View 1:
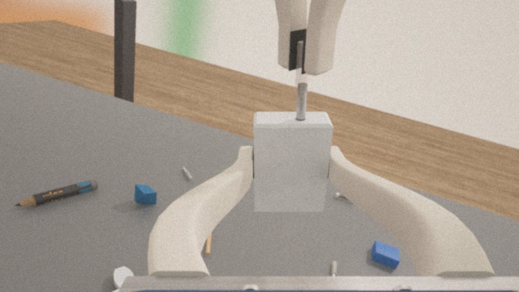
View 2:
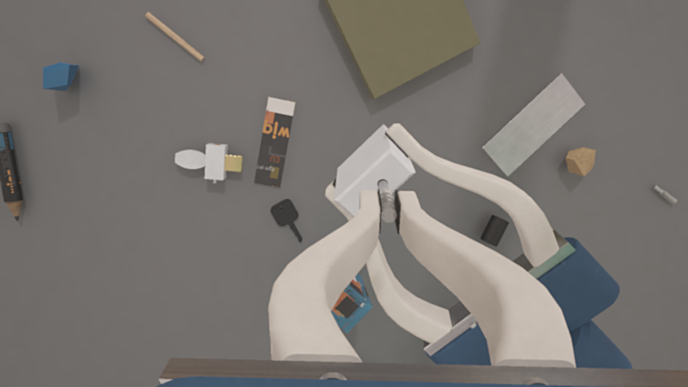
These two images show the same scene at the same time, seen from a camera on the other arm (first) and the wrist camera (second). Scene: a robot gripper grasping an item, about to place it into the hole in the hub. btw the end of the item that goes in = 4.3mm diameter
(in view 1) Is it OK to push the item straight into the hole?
Yes. It's lined up and straight, so slide it straight in.
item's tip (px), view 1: x=300, y=117
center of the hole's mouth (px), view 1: x=300, y=118
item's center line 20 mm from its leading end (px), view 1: x=303, y=76
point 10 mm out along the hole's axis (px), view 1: x=301, y=98
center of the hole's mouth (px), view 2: x=382, y=184
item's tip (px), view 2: x=383, y=184
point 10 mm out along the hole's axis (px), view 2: x=384, y=191
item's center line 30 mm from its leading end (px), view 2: x=387, y=210
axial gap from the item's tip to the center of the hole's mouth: 0.6 mm
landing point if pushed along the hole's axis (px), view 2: x=382, y=184
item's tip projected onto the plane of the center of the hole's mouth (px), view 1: x=300, y=118
